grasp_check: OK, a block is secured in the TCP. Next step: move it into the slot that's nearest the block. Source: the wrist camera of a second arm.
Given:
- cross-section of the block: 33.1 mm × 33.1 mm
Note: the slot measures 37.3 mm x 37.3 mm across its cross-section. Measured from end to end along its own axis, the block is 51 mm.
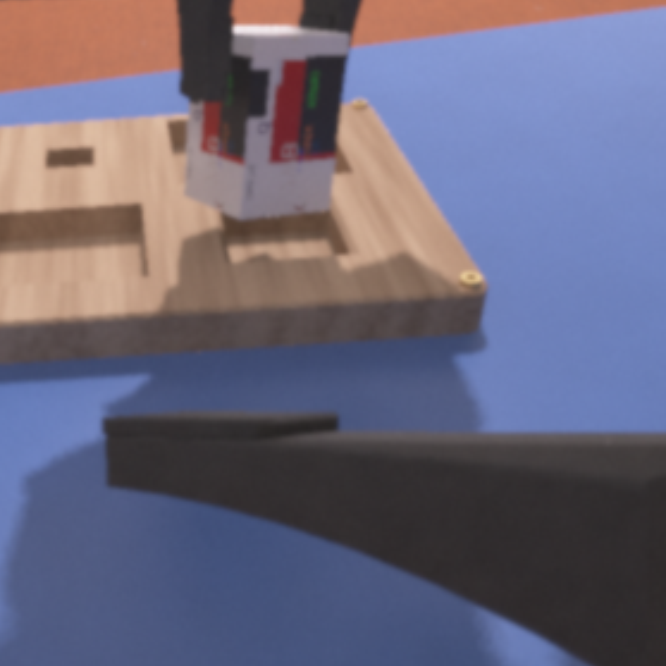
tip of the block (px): (255,202)
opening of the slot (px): (282,228)
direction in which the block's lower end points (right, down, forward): [-0.02, 0.90, 0.43]
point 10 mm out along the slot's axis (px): (283,199)
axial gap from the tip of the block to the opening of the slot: 11 mm
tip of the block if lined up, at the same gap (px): (283,197)
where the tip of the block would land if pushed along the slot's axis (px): (254,233)
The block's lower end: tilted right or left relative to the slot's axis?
left
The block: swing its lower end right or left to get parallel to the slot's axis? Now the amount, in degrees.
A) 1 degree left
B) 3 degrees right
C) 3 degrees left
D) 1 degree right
B
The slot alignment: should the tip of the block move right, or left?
right
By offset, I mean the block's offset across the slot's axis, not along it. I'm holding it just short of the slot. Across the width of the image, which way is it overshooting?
To the left.
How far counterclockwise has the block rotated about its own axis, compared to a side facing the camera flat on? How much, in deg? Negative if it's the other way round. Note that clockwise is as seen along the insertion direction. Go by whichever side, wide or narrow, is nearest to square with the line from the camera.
35
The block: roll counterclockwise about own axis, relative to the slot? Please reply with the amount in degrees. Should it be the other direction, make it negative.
26
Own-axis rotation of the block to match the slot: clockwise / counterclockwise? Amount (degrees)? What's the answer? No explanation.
clockwise, 26 degrees
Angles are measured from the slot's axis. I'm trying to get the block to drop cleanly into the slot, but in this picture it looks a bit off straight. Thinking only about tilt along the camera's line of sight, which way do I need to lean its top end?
Toward the camera
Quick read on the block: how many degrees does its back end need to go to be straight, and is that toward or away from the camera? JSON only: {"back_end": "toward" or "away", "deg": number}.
{"back_end": "toward", "deg": 12}
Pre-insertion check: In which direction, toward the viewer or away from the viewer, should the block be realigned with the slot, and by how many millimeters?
Away from the viewer, 4 mm
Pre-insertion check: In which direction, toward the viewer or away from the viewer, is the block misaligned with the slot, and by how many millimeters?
Toward the viewer, 4 mm
